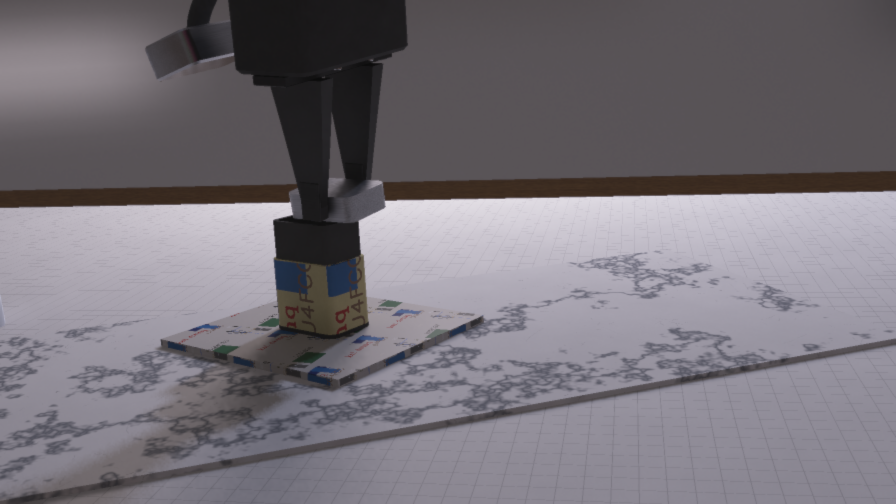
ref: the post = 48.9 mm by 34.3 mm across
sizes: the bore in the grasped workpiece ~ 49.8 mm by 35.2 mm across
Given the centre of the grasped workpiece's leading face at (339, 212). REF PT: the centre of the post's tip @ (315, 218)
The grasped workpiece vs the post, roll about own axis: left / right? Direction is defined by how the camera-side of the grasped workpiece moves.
Right
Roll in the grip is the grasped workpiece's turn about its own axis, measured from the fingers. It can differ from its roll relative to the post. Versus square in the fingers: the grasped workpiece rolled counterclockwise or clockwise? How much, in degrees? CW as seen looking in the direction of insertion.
Clockwise, 5°
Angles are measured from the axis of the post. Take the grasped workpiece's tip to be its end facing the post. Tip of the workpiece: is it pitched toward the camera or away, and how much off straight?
Away, 5°
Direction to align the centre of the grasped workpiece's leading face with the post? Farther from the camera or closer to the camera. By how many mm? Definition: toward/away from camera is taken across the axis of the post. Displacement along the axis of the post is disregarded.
Unclear from this view: somewhere between 7.0 mm closer and 8.0 mm farther. A closer look or another angle would help.
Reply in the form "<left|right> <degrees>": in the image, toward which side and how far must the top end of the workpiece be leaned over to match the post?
right 5
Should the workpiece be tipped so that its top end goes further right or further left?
right
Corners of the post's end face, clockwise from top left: (269, 220), (307, 211), (361, 216), (324, 226)
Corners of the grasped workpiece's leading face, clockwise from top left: (288, 218), (327, 201), (390, 205), (352, 224)
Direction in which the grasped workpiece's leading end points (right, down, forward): [0.12, 0.94, 0.31]
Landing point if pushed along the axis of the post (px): (339, 218)
